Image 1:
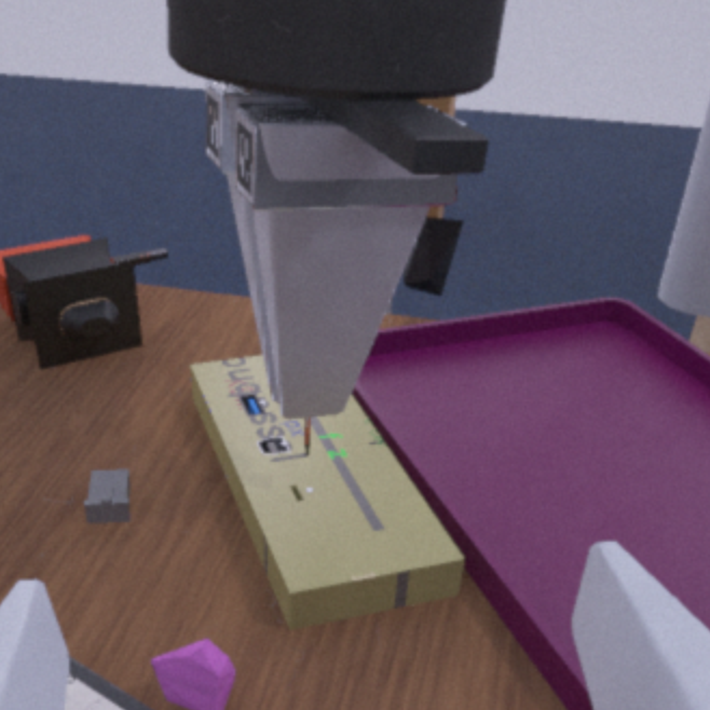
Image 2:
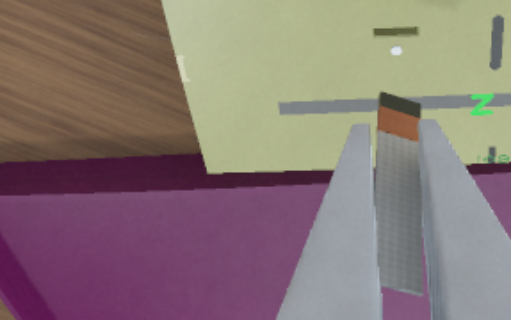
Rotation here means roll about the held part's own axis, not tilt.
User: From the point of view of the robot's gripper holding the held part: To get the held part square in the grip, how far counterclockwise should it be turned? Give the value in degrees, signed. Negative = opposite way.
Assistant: 23
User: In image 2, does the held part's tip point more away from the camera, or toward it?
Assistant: away
